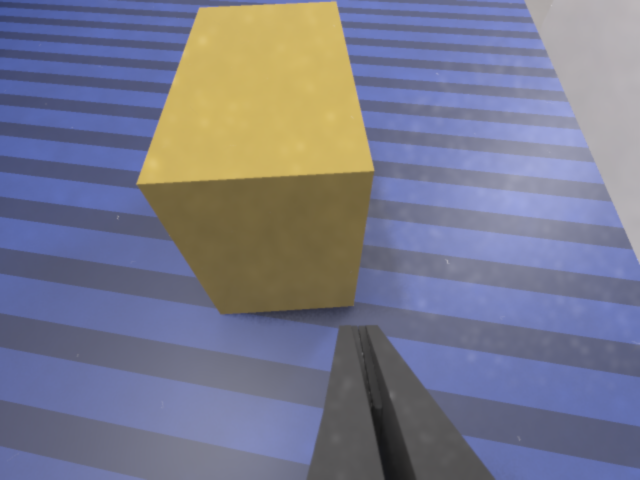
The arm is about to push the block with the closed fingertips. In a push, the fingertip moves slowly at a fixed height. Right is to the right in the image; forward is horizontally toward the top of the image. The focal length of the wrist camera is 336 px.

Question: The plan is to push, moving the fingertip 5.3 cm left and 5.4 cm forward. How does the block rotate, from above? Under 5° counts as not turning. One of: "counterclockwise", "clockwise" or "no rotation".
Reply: clockwise

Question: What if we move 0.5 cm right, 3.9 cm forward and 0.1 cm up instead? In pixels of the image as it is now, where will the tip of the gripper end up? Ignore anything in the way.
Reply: [363, 236]

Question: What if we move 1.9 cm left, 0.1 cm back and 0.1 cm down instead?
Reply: [296, 346]
